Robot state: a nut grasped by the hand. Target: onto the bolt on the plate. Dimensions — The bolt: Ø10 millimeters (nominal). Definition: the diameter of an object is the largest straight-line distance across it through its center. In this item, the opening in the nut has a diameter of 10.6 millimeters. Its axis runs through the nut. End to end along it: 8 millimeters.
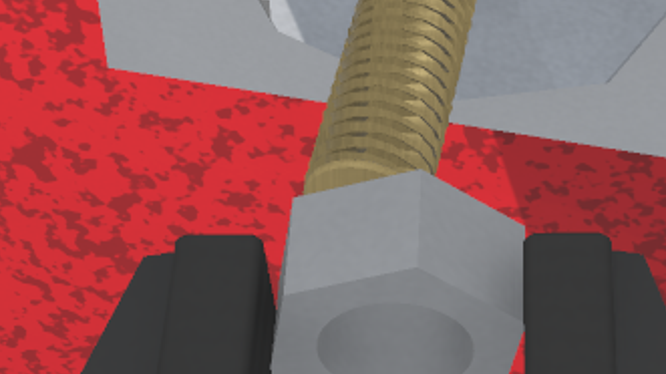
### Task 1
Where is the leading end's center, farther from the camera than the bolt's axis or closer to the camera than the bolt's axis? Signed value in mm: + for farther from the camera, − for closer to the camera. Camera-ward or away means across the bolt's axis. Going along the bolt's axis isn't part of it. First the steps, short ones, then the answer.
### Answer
Leading end at (400, 250), bolt at (363, 205)
Gap along the axis ≈ 9.6 mm
Pushed straight on, it lands at (425, 147)
Its miss has a component of 71.2 px closer to the camera
Scale that way ≈ 8.25 px/mm
Offset = 71.2 / 8.25 = 8.6 mm
So: -8.6

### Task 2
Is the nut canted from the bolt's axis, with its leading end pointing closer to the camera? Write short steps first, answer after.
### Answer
Leading end at (400, 250)
10 mm back along its center line: (394, 368)
If it were straight, that would be at (371, 367)
The difference has a component of 3.5 px closer to the camera
At about 8.17 px/mm, that's 3.5 / 8.17 = 0.4 mm
Its back end leans asin(0.4 / 10) = 2° that way, so its leading end points farther from the camera
So: No

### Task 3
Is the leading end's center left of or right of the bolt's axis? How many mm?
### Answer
3.4 mm right
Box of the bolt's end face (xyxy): [302, 165, 424, 244]
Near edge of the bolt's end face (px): (372, 168)
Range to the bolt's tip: 14.0 cm
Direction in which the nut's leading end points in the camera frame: [0.00, -0.75, 0.67]
